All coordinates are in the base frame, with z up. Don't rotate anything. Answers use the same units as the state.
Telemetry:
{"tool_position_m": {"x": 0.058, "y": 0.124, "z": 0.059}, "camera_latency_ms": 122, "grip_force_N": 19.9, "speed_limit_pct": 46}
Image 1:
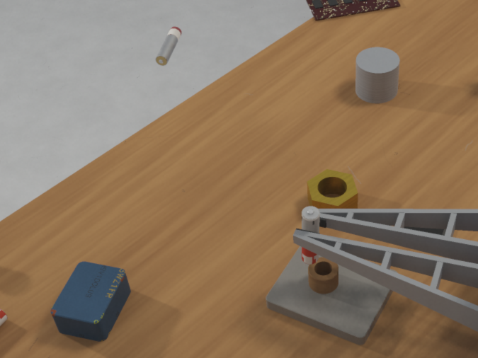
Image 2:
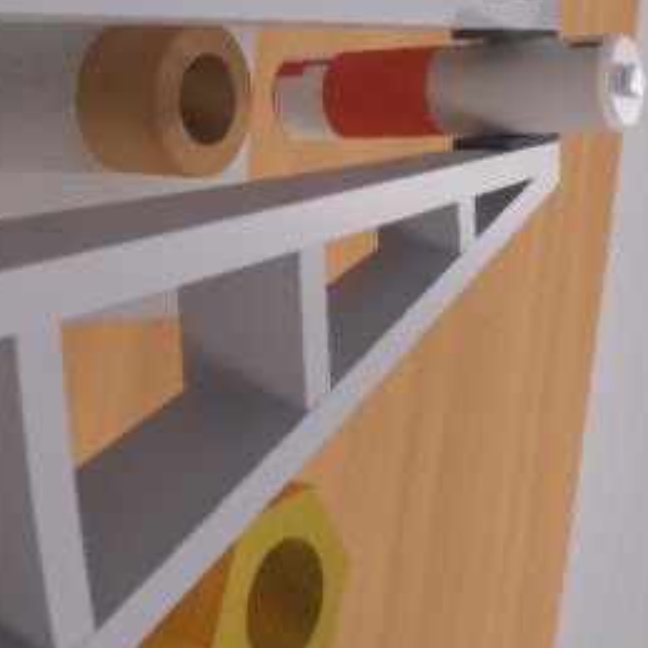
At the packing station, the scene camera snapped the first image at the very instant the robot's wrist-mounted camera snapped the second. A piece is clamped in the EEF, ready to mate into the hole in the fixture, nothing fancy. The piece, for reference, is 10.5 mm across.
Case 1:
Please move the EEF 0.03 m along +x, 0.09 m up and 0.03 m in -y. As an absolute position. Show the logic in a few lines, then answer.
Now at {"x": 0.058, "y": 0.124, "z": 0.059}
Move by {"x": 0.030, "y": -0.030, "z": 0.090}
x: 0.058 + 0.030 = 0.088
y: 0.124 - 0.030 = 0.094
z: 0.059 + 0.090 = 0.149
=> {"x": 0.088, "y": 0.094, "z": 0.149}
